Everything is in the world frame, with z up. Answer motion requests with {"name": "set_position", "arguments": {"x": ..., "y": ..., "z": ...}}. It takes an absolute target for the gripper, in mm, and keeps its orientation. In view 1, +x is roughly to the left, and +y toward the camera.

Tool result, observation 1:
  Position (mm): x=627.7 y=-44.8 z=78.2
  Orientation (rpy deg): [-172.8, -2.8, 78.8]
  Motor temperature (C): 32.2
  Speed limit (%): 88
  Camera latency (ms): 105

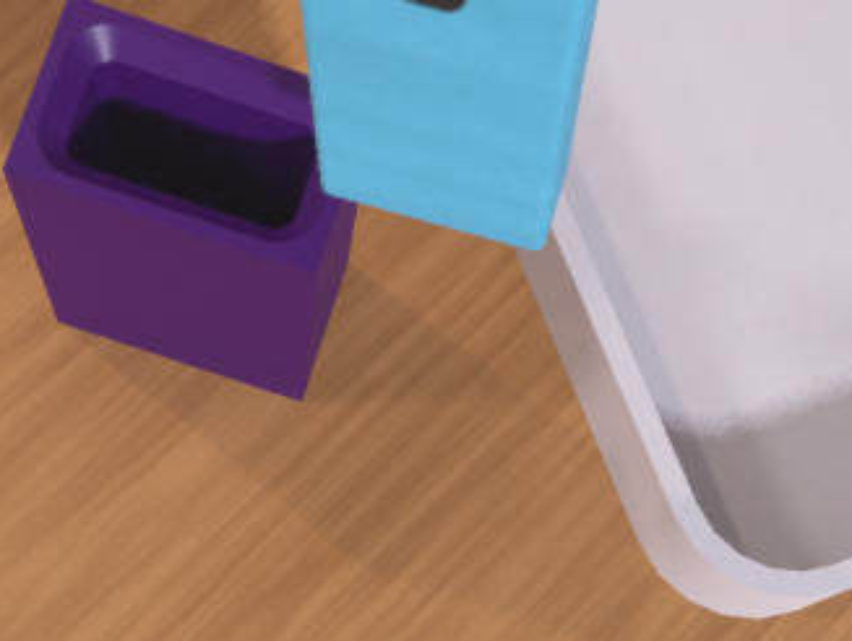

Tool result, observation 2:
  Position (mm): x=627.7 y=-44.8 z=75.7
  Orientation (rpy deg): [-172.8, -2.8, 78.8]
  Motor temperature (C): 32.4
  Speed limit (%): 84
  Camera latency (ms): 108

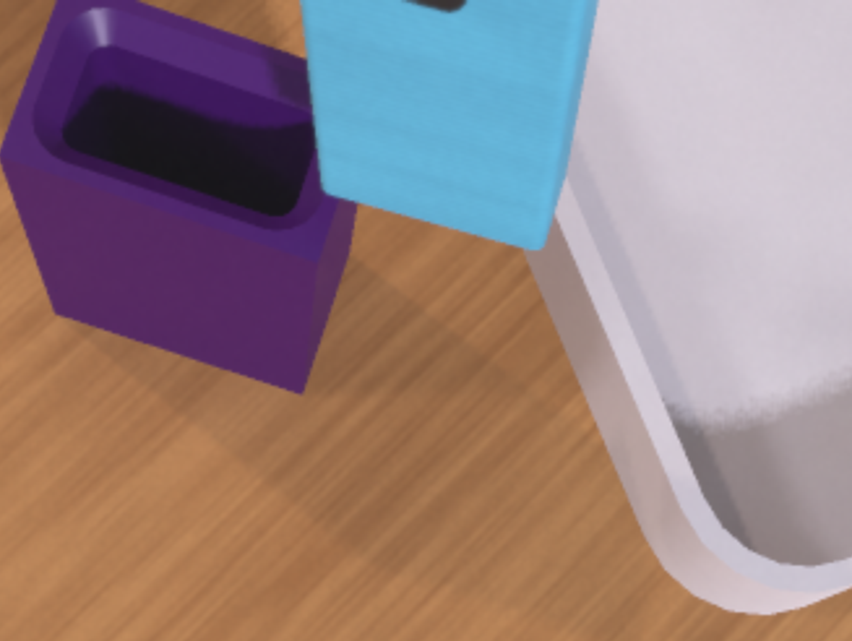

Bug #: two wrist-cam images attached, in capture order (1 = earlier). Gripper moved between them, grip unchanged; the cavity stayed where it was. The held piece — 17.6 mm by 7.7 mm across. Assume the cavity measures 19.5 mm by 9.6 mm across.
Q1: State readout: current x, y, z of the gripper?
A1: x=627.7 y=-44.8 z=75.7
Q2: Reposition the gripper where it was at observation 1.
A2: {"name": "set_position", "arguments": {"x": 627.7, "y": -44.8, "z": 78.2}}
